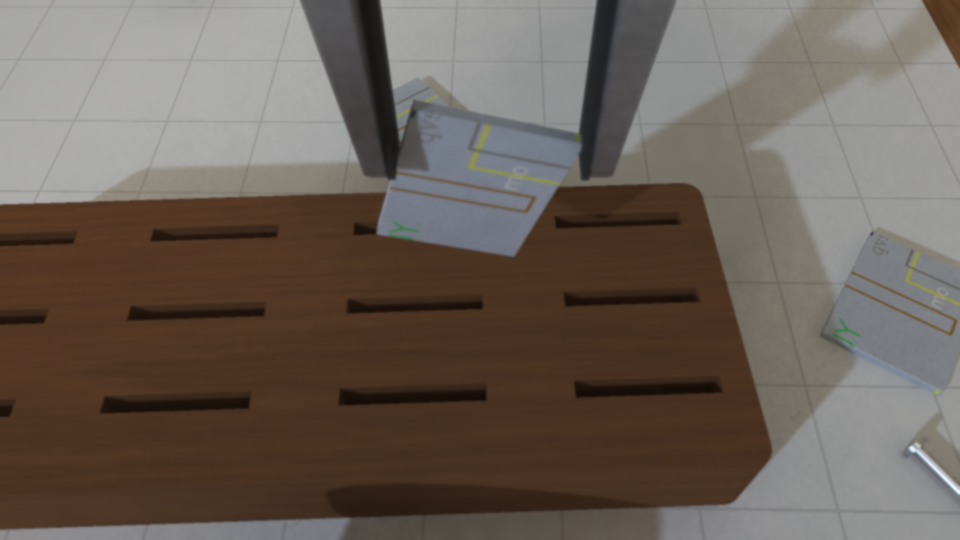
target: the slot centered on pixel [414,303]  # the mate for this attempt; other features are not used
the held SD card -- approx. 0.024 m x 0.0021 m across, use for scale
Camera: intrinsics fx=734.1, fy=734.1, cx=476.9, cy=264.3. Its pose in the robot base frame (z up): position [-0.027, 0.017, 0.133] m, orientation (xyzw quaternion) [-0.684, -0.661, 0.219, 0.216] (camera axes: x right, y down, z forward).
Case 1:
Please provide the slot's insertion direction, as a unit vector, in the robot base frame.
[0.00, 0.00, -1.00]

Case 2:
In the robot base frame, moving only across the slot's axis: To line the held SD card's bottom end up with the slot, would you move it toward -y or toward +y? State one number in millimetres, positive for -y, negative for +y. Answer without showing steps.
7

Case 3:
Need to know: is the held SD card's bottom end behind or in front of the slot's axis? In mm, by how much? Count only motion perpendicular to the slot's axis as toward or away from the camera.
Behind, 2 mm

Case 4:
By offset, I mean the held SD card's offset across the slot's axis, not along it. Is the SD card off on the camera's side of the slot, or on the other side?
the other side

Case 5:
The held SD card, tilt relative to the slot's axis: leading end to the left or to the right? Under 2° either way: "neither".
Left

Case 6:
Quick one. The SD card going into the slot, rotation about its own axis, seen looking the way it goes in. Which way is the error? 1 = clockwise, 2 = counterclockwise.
1

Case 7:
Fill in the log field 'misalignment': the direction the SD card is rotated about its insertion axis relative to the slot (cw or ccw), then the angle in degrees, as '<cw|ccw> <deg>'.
cw 2.5

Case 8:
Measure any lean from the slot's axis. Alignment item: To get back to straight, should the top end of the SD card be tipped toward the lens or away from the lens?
The top end should be tipped 8.6° away from the lens.

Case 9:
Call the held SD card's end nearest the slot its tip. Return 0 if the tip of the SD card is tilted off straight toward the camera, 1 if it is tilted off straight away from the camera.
1

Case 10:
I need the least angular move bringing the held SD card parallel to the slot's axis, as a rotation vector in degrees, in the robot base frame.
[16, -7, 0]
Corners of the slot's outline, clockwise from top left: (347, 298), (482, 294), (483, 309), (346, 313)
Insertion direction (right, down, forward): [0.01, 0.59, 0.81]
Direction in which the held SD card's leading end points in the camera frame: [-0.26, 0.47, 0.84]
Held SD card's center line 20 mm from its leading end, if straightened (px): (440, 159)
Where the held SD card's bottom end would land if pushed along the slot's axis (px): (450, 289)
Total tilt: 17.2°
